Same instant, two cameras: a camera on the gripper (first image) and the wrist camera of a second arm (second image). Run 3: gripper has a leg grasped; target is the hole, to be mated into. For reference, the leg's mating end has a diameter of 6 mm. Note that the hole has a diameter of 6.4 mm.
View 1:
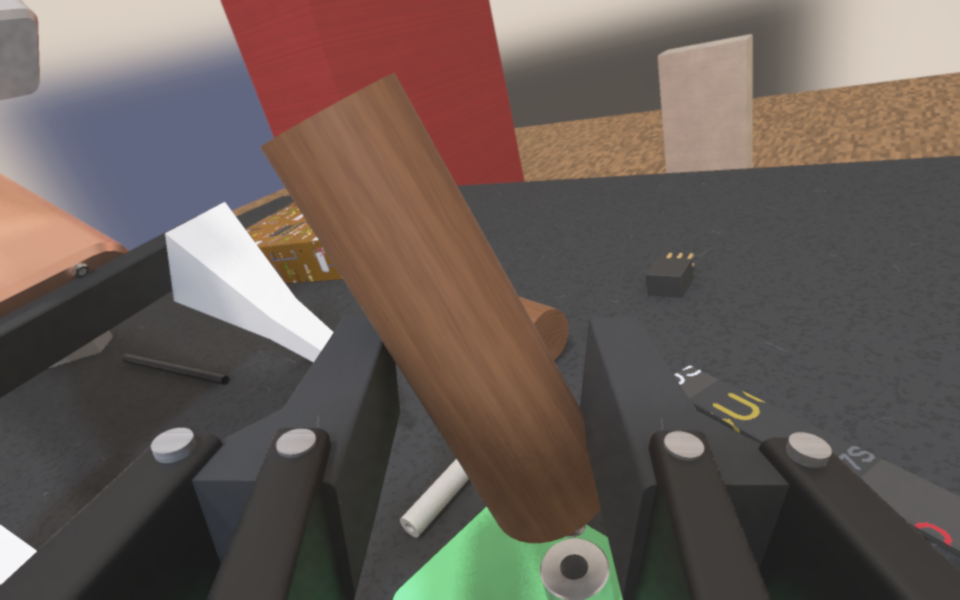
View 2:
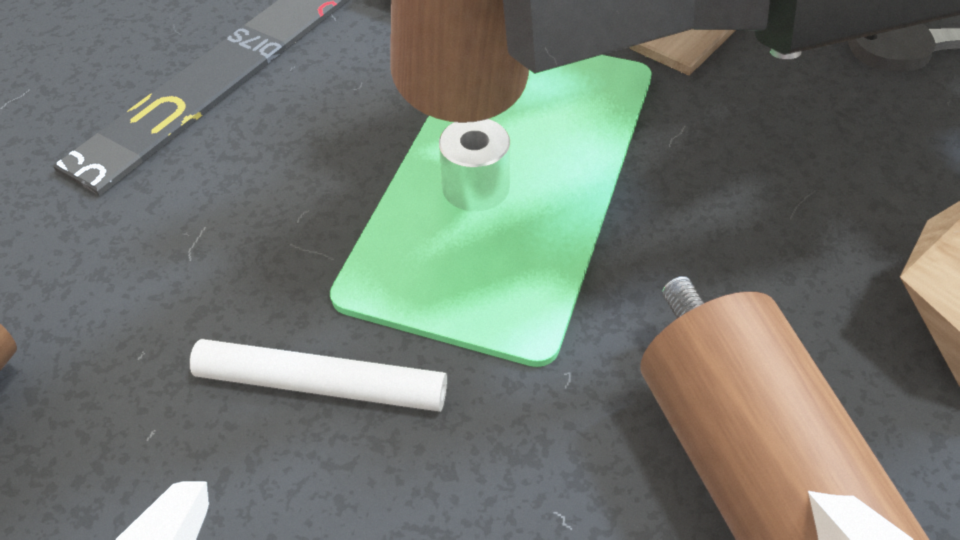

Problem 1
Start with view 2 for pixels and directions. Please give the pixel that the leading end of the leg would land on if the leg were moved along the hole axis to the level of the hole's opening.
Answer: (457, 139)
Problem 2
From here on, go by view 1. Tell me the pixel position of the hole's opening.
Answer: (573, 566)
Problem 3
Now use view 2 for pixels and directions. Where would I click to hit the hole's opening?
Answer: (474, 140)
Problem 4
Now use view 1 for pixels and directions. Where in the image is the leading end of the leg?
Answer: (574, 526)
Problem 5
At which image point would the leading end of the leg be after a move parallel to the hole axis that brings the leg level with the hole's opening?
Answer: (580, 553)
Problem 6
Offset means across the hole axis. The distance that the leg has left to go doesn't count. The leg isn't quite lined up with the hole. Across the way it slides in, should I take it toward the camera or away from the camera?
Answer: toward
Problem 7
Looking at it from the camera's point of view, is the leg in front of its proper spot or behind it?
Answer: behind
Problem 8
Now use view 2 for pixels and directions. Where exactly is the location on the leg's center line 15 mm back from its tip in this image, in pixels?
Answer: (460, 60)
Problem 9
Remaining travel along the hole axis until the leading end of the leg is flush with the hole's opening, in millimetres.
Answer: 9 mm
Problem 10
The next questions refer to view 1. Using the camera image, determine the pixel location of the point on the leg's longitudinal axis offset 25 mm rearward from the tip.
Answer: (528, 447)
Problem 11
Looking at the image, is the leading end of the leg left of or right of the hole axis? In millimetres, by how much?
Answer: 2 mm right
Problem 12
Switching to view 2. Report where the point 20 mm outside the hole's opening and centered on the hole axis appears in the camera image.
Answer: (472, 65)
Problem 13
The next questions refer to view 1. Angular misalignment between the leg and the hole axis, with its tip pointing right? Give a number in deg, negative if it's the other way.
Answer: +14
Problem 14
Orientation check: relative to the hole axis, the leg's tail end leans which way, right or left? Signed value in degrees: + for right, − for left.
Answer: -14
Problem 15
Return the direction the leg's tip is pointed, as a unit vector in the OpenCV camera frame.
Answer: [0.45, 0.80, 0.40]
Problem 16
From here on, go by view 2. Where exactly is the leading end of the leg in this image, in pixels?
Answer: (456, 107)
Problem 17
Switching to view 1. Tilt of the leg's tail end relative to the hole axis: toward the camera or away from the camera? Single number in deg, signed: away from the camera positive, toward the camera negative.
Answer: +1
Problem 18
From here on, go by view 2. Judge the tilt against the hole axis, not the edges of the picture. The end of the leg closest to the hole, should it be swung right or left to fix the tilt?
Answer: It should be swung right.
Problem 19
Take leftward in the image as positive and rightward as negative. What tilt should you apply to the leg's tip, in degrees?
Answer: -5°
